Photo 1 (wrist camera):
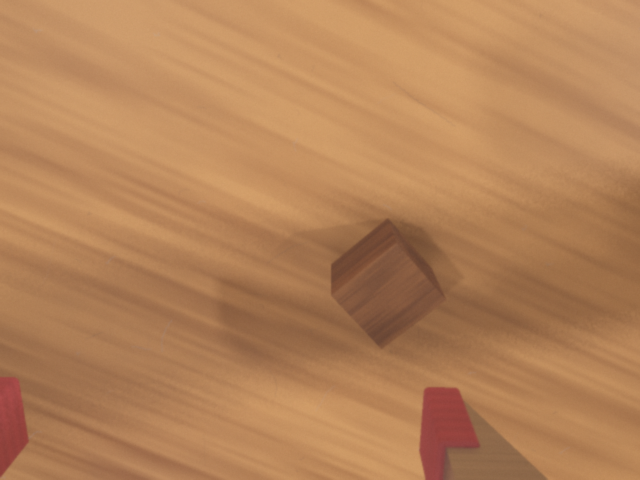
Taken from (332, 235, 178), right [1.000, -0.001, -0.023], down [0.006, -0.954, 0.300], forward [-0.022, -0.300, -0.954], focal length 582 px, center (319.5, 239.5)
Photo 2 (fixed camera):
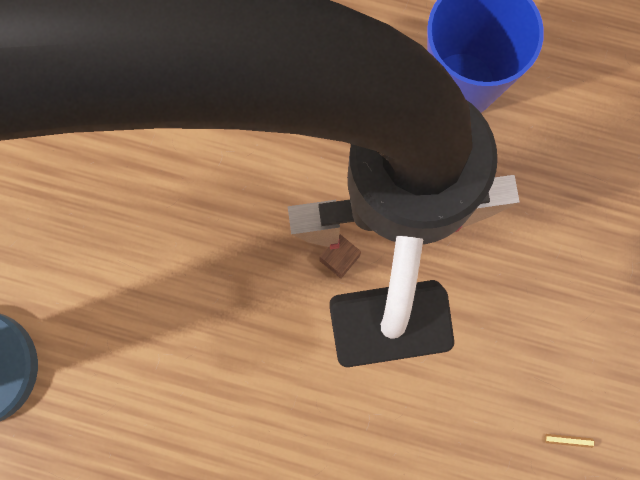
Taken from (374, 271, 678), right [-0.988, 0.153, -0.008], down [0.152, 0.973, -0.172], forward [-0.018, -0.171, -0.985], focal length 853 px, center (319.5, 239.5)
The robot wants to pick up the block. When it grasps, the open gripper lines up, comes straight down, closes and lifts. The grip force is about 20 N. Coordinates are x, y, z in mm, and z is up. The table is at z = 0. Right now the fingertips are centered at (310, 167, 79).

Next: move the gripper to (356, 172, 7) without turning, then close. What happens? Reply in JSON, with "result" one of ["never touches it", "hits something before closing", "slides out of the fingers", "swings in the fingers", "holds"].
{"result": "holds"}
